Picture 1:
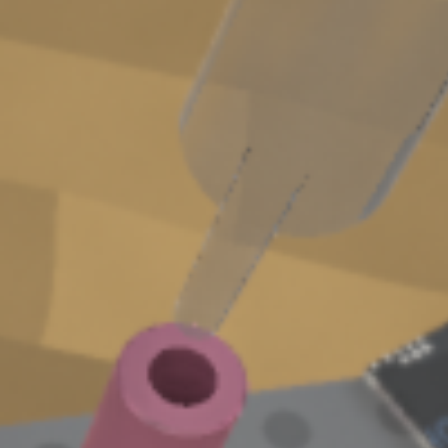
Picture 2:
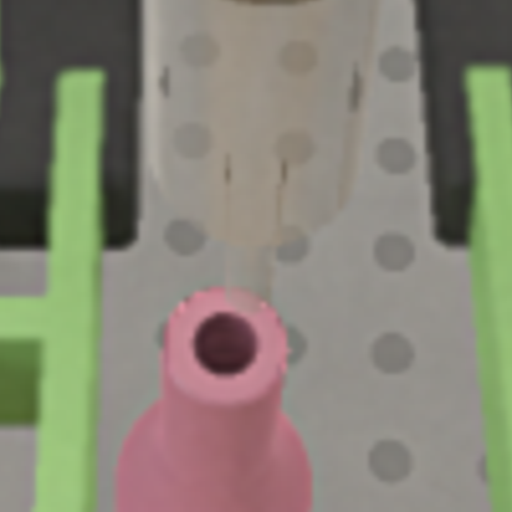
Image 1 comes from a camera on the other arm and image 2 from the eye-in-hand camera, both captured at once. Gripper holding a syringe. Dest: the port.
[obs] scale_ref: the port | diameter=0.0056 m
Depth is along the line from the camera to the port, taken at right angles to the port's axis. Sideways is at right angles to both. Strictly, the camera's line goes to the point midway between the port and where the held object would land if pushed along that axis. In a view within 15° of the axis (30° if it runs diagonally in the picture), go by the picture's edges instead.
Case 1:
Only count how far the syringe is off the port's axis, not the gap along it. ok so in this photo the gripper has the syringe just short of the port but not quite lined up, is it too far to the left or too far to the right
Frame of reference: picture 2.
too far to the right

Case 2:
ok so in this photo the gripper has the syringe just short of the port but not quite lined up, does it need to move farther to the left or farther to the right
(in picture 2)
farther to the left

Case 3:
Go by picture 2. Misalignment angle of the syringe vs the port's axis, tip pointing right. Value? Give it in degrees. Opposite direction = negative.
1

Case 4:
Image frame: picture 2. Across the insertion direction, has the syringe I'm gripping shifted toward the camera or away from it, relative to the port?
It has shifted away from the camera.

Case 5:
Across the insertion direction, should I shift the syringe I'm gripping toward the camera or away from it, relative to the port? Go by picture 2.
I should shift it toward the camera.

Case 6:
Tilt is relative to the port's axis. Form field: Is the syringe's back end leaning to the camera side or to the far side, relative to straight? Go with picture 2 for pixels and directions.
The back end leans 2° to the far side.

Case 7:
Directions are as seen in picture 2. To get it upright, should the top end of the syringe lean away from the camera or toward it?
toward
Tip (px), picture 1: (196, 318)
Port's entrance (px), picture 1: (182, 376)
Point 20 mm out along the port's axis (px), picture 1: (247, 232)
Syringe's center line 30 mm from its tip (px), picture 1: (315, 90)
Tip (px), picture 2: (248, 292)
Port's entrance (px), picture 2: (225, 344)
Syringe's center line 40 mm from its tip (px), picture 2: (262, 33)
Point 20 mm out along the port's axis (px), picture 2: (234, 245)
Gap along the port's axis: 10 mm
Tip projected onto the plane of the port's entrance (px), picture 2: (243, 338)
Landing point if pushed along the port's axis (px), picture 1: (166, 385)
